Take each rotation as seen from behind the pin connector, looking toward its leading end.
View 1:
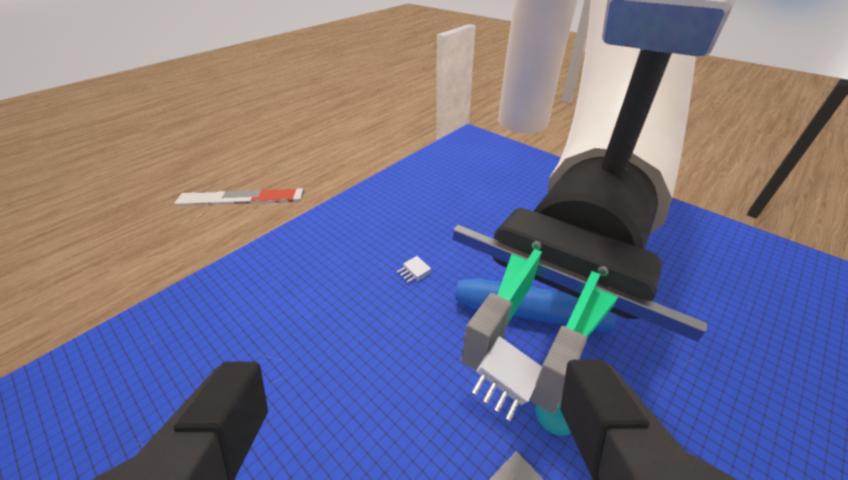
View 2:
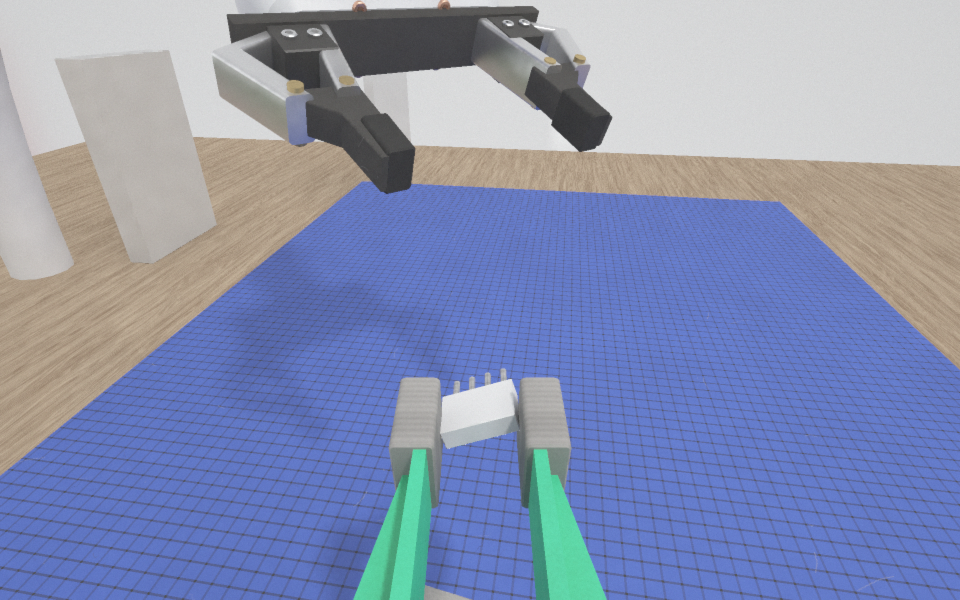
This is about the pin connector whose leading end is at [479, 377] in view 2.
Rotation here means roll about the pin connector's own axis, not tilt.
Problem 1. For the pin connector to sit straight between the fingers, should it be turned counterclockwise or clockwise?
clockwise
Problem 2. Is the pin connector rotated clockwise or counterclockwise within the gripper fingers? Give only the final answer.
counterclockwise
